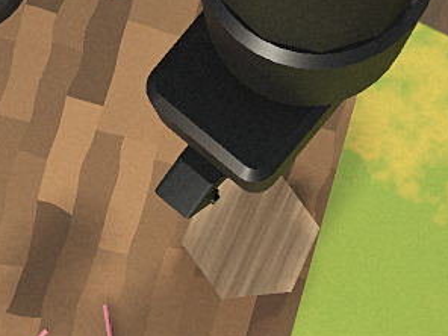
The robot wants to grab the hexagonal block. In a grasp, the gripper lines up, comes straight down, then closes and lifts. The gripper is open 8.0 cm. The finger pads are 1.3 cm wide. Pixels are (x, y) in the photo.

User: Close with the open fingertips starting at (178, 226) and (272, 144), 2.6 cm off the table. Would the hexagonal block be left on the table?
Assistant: Yes
